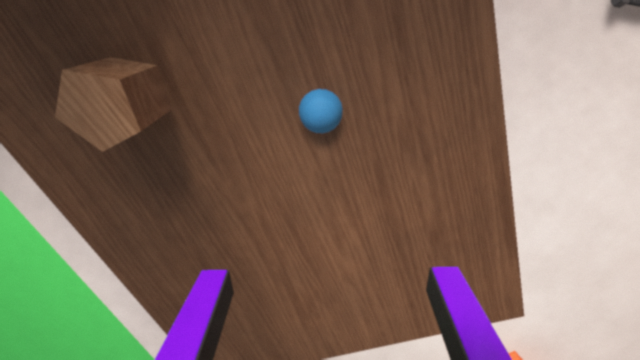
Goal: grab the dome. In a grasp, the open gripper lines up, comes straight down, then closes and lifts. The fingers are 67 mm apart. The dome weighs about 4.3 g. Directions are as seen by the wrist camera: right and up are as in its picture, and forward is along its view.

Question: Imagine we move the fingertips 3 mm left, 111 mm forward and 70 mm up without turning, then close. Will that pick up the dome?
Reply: No.

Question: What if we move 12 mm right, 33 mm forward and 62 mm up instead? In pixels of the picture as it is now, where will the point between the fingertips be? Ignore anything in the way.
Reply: [353, 117]

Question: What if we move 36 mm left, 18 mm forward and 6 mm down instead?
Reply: [237, 283]

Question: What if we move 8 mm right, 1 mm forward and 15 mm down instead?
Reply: [351, 323]

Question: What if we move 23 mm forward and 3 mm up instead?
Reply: [328, 256]

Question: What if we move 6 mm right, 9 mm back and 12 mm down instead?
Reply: [349, 327]

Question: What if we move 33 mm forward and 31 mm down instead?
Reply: [327, 327]

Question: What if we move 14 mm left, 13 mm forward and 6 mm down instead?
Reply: [290, 285]
